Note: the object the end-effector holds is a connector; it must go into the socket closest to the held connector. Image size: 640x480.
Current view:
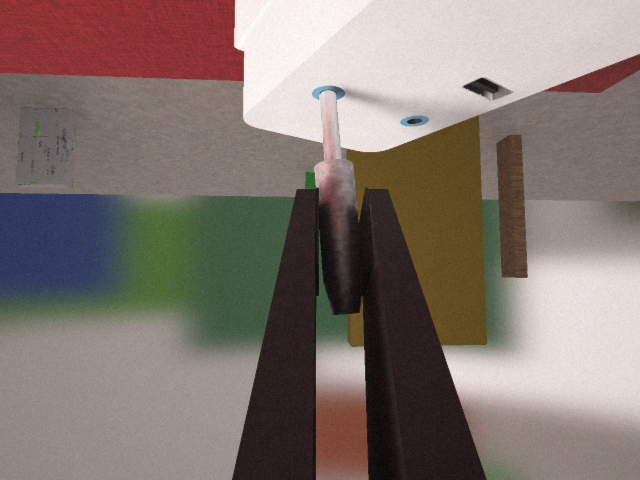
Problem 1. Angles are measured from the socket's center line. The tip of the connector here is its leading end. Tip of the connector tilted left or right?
Left

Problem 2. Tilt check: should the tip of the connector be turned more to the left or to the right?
right

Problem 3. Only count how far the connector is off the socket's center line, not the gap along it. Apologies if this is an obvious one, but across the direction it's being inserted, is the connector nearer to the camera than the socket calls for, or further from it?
nearer

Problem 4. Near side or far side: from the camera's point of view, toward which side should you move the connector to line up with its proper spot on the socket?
Far side

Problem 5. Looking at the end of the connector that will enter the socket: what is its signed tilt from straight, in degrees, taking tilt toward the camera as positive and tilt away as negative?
-4°

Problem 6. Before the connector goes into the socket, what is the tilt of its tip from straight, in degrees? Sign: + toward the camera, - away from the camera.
-4°
